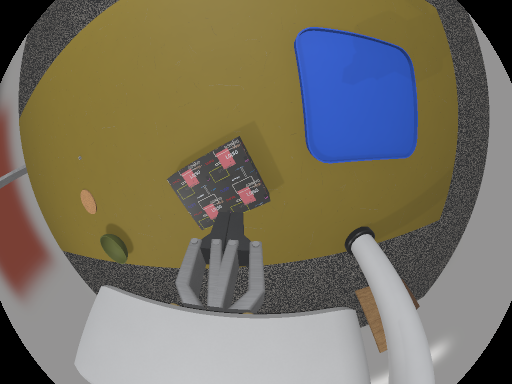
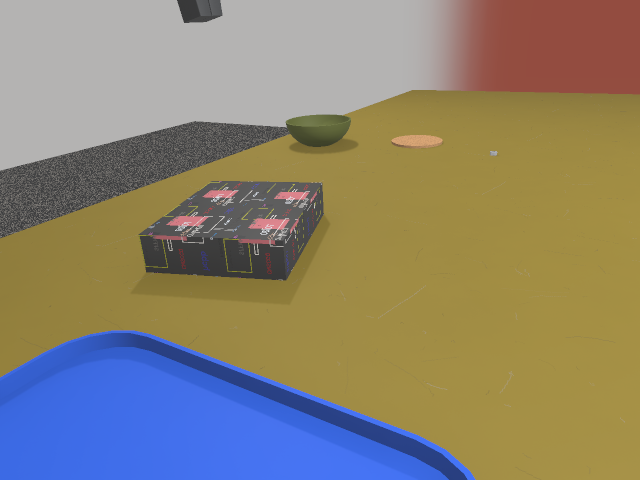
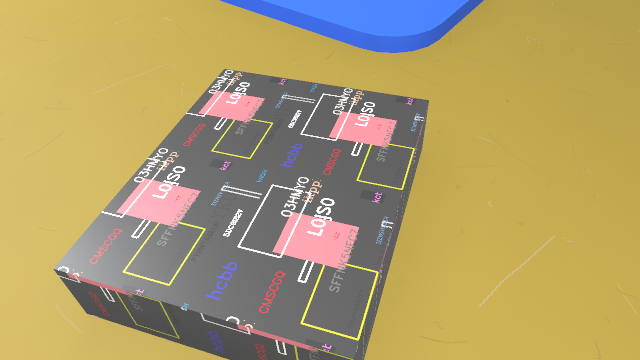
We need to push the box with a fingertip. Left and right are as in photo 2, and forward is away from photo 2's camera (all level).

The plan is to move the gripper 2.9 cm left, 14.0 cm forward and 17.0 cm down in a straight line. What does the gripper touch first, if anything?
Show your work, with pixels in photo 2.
Path of the gripper's tip: [203, 19] to [226, 189]
Height above the table: 20.0 cm to 3.0 cm
After 21.2 cm, a finger hits the box at [219, 184].
Answer: The box
